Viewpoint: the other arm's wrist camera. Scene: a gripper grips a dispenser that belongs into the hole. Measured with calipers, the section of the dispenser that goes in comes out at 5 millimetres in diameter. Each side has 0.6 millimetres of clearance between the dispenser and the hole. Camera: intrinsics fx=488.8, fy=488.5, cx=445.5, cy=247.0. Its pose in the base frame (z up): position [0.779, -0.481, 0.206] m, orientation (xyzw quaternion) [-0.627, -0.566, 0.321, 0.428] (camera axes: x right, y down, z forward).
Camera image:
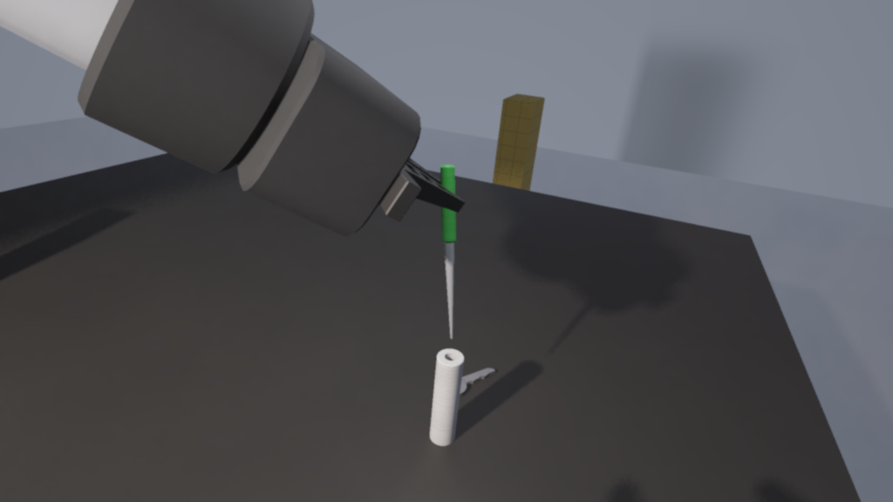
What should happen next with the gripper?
Swing the dispenser's top 7° to the right and 16° nearer to the camera, pivoting on its bottom. Move the dispenser 0.5 mm to the right. Then guide it straight in.

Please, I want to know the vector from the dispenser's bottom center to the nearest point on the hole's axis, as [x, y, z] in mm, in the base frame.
[-0.1, 0.6, 0.0]

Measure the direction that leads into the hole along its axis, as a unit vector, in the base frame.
[0.00, 0.00, -1.00]

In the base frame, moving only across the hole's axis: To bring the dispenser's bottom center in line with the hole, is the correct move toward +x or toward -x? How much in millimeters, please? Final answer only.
-x, 0.1 mm
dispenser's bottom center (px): (451,338)
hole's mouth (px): (450,356)
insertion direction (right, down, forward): [-0.08, 0.90, 0.43]
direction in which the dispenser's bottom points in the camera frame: [0.02, 0.99, 0.15]
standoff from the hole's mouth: 11.3 mm
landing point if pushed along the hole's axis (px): (449,357)
